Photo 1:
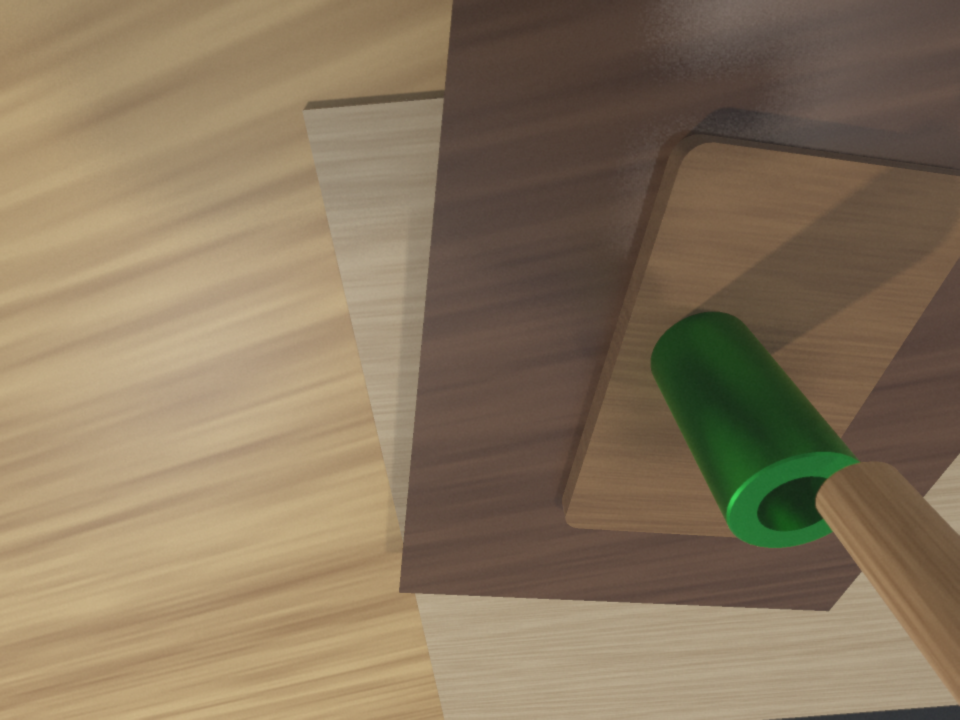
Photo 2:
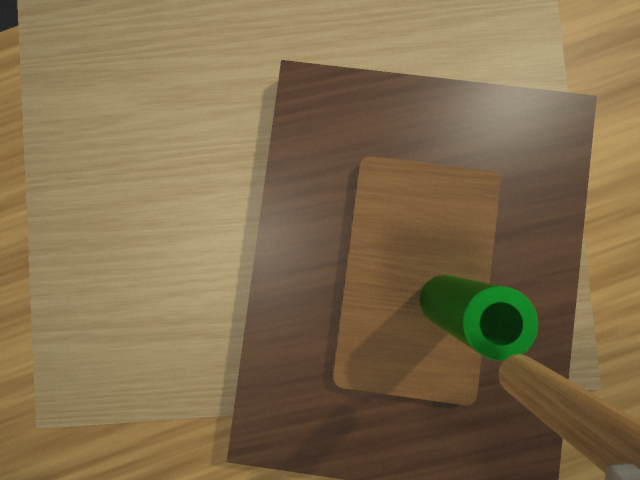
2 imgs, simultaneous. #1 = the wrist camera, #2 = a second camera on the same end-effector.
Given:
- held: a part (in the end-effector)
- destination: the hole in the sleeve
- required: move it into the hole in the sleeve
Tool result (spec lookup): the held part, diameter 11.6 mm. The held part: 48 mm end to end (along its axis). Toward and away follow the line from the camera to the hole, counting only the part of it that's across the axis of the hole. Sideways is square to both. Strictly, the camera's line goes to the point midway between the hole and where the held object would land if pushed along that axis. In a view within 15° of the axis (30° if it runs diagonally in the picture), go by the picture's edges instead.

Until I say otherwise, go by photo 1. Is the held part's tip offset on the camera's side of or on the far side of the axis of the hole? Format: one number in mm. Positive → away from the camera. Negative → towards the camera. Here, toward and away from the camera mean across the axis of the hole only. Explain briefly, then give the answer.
Photo 1: tip at [854, 488], hole at [798, 504]
Photo 2: tip at [517, 374], hole at [501, 323]
Let g be the gap along the axis, d the offset away from photo 1's camera, and s the offset to the right in photo 1
s ≈ 8.1 mm
In photo 1 it looks 1.1 mm out along the axis: 0.83 g + 0.56 d - 0.02 s = 1.1
In photo 2 it looks 8.1 mm out along the axis: 0.52 g - 0.76 d - 0.39 s = 8.1
Solving: g = 7.9 mm, d = -9.4 mm
Final answer: -9.4
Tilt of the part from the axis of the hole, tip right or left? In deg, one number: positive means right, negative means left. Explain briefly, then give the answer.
Tip at [854, 488]
10 mm back along its center line: [901, 544]
If it were straight, that would be at [900, 546]
The difference has a component of 2.1 px right
At about 8.57 px/mm, that's 2.1 / 8.57 = 0.2 mm
Its rear end leans asin(0.2 / 10) = 1° that way, so its tip points left
Final answer: -1
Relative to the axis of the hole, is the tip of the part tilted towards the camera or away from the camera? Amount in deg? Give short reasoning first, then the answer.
If it were straight, the part would be seen about 57° from end-on
It's seen about 56° from end-on
Its rear end leans 57 - 56 = 1° towards the camera, so its tip points away from the camera
Final answer: away, 1 degree
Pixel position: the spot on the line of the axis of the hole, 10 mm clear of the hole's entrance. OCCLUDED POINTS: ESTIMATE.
[831, 555]
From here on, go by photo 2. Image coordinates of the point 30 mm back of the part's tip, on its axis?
[617, 443]
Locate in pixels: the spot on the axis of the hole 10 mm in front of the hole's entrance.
[521, 332]
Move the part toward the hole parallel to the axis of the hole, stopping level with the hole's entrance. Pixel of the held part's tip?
[501, 363]
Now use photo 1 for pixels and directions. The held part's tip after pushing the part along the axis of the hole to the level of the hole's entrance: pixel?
[824, 450]
